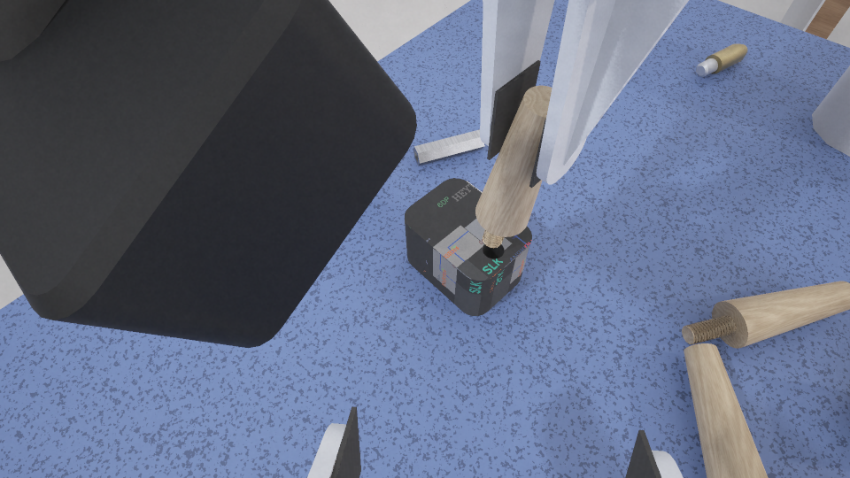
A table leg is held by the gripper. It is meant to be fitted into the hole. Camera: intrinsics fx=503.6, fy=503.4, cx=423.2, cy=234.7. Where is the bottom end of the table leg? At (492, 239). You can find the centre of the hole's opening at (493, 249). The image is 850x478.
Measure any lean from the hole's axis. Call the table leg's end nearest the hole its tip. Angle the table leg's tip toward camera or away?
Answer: toward
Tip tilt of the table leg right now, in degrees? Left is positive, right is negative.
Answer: +6°
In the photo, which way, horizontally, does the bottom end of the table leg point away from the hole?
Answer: Left
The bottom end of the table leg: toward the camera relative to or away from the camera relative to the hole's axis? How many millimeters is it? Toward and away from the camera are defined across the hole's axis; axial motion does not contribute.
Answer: Toward, 0.4 mm
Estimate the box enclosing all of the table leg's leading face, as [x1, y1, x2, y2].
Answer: [482, 231, 501, 248]
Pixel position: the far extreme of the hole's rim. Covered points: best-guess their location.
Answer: (494, 240)
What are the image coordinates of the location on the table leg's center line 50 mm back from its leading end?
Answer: (515, 178)
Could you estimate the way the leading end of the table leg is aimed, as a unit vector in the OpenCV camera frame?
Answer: [-0.08, 0.51, 0.86]
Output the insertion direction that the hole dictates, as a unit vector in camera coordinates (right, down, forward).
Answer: [0.01, 0.58, 0.81]
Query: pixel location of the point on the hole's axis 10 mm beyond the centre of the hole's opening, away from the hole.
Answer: (495, 238)
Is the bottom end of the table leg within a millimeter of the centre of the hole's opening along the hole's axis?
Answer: No
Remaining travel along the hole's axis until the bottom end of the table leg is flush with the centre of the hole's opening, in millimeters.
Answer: 8.9 mm
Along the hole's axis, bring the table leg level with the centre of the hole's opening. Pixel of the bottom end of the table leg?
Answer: (490, 249)
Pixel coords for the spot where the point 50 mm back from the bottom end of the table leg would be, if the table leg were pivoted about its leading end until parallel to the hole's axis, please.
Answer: (503, 170)
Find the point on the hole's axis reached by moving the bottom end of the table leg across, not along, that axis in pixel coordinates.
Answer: (495, 239)
